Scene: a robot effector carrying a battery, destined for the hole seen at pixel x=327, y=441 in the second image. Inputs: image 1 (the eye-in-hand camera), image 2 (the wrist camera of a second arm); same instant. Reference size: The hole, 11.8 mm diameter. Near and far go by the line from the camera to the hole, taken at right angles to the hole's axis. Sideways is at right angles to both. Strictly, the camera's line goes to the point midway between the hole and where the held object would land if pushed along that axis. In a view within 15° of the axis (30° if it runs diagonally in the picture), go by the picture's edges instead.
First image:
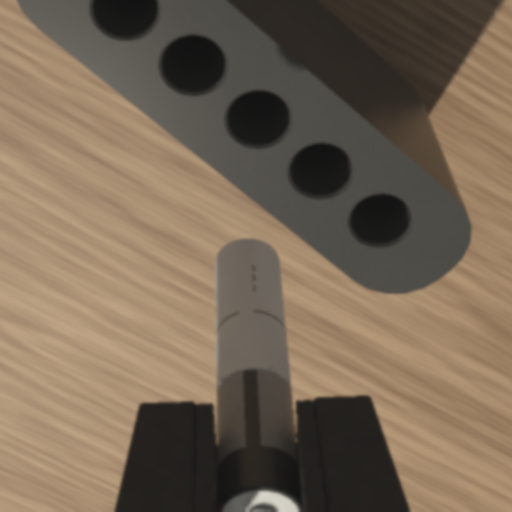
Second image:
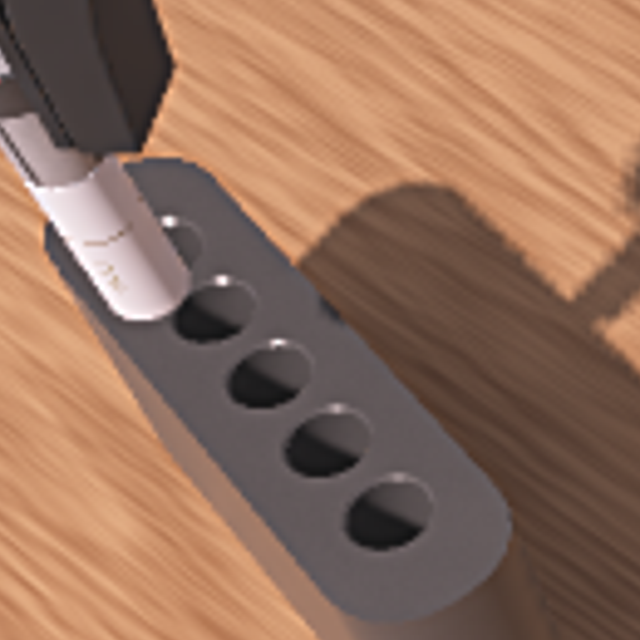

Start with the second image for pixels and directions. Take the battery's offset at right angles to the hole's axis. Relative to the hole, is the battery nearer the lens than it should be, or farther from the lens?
Farther
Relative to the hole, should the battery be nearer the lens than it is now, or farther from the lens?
Nearer
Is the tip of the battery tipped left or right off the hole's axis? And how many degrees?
3 degrees right
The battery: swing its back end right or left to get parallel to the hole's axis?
right
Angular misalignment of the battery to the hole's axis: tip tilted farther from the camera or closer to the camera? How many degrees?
4 degrees farther
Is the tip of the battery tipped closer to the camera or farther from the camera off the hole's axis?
farther
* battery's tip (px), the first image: (247, 261)
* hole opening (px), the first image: (321, 171)
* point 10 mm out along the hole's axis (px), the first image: (326, 201)
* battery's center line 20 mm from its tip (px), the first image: (252, 359)
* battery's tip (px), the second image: (150, 289)
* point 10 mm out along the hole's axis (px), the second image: (304, 396)
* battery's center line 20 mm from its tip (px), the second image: (84, 188)
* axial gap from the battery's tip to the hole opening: 28.7 mm
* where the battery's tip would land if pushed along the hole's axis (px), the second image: (228, 426)
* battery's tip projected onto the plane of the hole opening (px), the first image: (242, 164)
